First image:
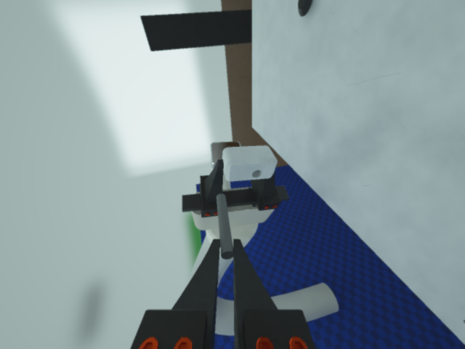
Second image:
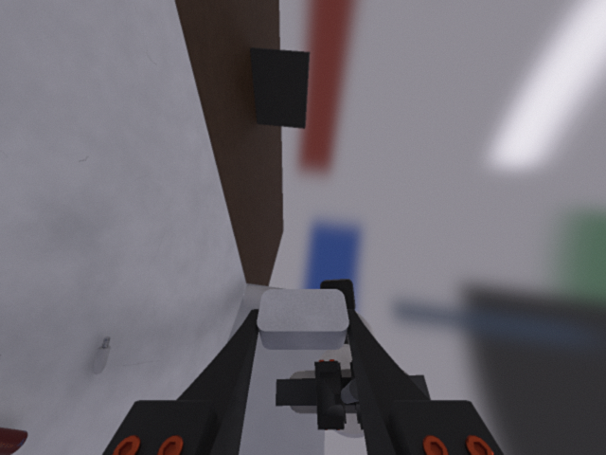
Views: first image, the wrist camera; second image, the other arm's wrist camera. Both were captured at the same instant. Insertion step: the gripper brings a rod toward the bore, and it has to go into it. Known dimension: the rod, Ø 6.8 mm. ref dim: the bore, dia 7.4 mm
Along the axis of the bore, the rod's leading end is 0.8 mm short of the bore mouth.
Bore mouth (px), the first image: (257, 174)
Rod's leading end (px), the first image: (221, 197)
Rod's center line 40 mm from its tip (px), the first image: (226, 242)
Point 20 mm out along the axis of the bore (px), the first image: (266, 195)
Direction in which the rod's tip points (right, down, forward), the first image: [-0.13, -0.51, 0.85]
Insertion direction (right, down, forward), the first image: [-0.18, -0.67, 0.72]
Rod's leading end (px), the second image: (358, 389)
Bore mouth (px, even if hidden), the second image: (294, 334)
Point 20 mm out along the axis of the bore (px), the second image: (295, 353)
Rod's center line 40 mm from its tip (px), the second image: (347, 394)
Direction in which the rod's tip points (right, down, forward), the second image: [-0.06, -0.66, -0.75]
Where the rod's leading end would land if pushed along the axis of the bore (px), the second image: (358, 388)
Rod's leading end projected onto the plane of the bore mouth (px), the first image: (220, 196)
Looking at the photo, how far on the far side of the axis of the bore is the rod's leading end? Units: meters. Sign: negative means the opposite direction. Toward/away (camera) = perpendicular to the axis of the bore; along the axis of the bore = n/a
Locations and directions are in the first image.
0.0126
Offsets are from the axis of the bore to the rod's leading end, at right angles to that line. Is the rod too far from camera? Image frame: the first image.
Yes
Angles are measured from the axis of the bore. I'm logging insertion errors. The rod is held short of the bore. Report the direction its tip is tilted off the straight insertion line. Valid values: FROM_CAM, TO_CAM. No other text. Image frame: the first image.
FROM_CAM
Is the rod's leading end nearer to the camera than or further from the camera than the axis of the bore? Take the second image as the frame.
Nearer
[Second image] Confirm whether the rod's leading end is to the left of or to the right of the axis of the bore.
Right
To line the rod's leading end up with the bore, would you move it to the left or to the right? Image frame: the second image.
Left
